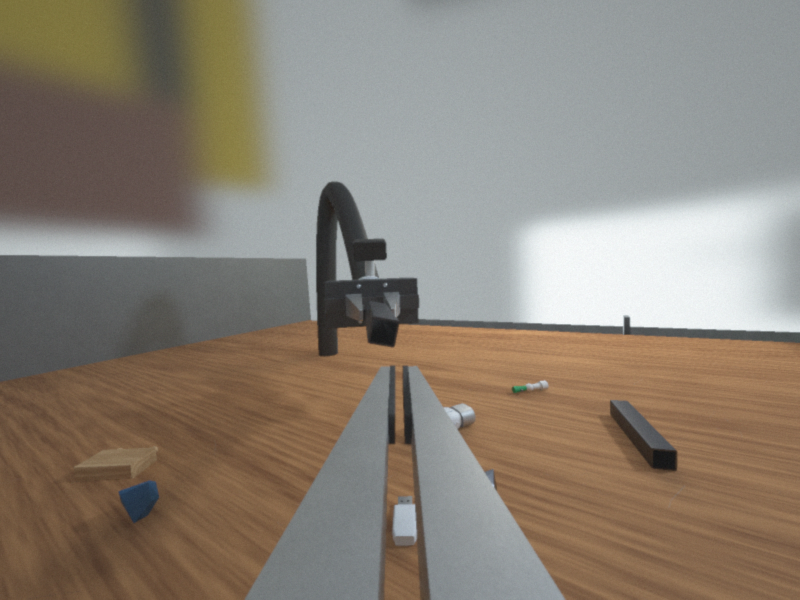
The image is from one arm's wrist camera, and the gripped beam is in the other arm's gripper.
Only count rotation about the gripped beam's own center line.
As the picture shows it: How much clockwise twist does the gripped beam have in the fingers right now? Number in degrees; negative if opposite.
13.7

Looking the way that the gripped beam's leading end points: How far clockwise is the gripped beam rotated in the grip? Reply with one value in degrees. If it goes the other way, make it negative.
-13.7

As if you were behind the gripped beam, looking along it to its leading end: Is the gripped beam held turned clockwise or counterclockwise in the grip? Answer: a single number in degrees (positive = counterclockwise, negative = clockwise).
13.7

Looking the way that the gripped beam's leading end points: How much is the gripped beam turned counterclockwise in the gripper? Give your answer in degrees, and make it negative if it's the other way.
13.7
